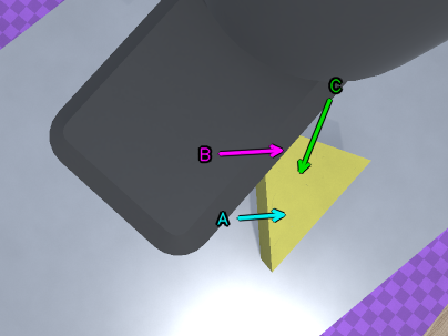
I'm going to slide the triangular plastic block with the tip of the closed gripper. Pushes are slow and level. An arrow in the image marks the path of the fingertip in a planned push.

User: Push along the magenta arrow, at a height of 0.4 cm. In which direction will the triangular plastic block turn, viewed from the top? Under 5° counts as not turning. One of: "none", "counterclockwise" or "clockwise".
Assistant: clockwise
